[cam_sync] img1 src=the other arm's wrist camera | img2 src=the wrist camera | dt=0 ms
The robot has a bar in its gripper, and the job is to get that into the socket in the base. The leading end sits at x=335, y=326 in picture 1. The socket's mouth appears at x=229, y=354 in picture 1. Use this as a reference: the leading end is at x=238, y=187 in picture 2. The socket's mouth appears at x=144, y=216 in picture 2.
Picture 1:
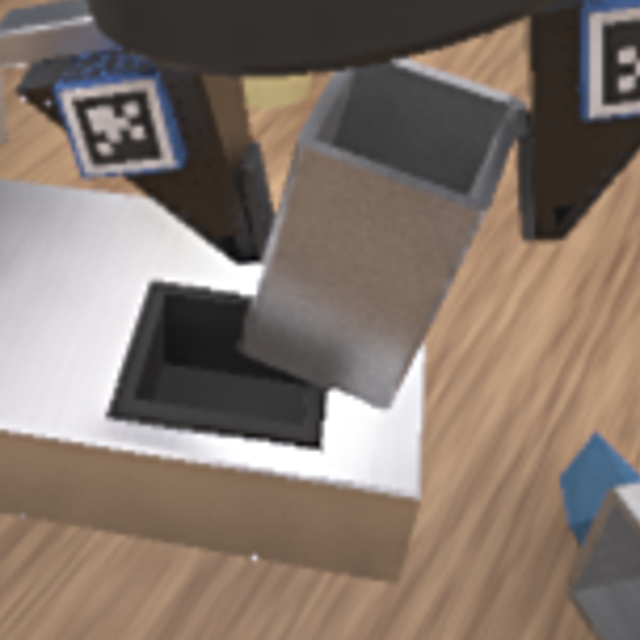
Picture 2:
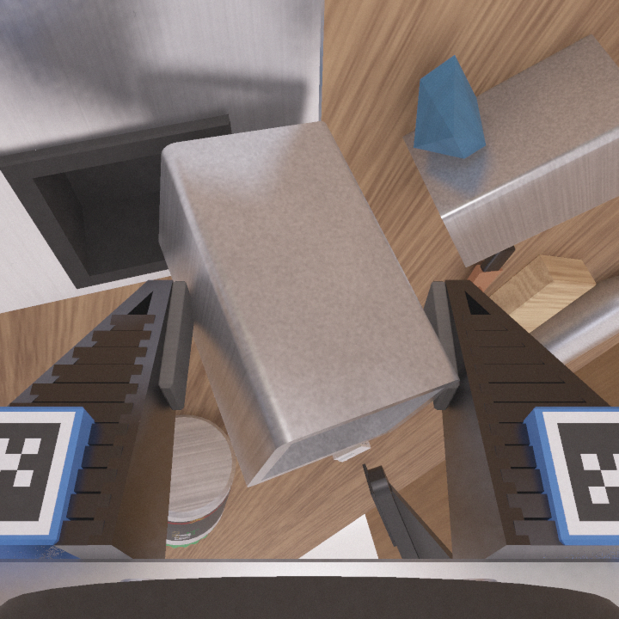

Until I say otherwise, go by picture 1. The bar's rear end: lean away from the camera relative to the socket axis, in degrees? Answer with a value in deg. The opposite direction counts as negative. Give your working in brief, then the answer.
Leading end at x=335, y=326
50 mm back along its center line: x=414, y=123
If it were straight, that would be at x=375, y=93
The difference has a component of 21.2 px towards the camera
At about 3.2 px/mm, that's 21.2 / 3.2 = 6.6 mm
Its rear end leans asin(6.6 / 50) = 8° that way, so its leading end points away from the camera
So: -8
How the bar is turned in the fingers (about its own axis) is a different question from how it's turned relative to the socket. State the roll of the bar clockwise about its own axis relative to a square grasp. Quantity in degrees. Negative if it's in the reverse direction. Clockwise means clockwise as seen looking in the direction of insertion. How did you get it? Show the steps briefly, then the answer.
Across its leading end, its midline runs from x=262, y=297 to x=410, y=357
Square in the fingers, that would run from x=258, y=311 to x=413, y=342
So it's rolled about 15° clockwise
So: 15
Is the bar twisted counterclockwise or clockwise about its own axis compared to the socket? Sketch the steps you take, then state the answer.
Across its leading end, its midline runs from x=262, y=297 to x=410, y=357
Matched to the socket, that would run from x=258, y=308 to x=413, y=345
So it's rolled about 12° clockwise
So: Clockwise
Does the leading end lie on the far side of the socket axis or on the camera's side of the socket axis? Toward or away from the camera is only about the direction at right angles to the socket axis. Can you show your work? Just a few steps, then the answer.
Picture 1: leading end at x=335, y=326, socket at x=229, y=354
Picture 2: leading end at x=238, y=187, socket at x=144, y=216
Let g be the gap along the axis, d the offset away from picture 1's camera, and s the offset to the right in picture 1
s ≈ 19.2 mm
In picture 1 it looks 7.1 mm out along the axis: 0.73 g + 0.68 d - 0.04 s = 7.1
In picture 2 it looks -3.2 mm out along the axis: 0.76 g - 0.64 d - 0.1 s = -3.2
Solving: g = 4.2 mm, d = 7.0 mm
So: Far side
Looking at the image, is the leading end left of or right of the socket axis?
Right
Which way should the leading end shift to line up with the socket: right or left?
Left
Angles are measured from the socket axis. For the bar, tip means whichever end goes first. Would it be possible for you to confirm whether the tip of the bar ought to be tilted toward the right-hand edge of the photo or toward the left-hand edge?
It ought to be tilted toward the right-hand edge.
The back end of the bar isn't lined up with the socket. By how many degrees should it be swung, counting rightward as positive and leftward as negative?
-7°
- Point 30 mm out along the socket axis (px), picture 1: x=240, y=228
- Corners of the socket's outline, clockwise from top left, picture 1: x=165, y=293, x=318, y=314, x=303, y=425, x=133, y=398
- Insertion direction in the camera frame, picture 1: [0.01, 0.74, 0.67]
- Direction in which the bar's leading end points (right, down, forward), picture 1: [-0.09, 0.63, 0.77]
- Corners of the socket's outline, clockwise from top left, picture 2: x=32, y=178, x=210, y=144, x=229, y=246, x=89, y=276
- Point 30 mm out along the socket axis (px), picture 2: x=166, y=348
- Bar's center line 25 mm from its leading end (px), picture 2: x=287, y=301
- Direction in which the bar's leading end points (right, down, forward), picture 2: [-0.38, -0.86, 0.34]
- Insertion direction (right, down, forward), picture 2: [-0.26, -0.84, 0.48]
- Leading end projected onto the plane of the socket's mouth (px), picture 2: x=234, y=171
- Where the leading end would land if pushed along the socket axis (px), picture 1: x=332, y=343
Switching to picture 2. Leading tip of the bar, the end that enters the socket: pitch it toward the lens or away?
Away
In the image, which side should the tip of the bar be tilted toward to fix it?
Right
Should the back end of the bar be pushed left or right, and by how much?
Left, 8°
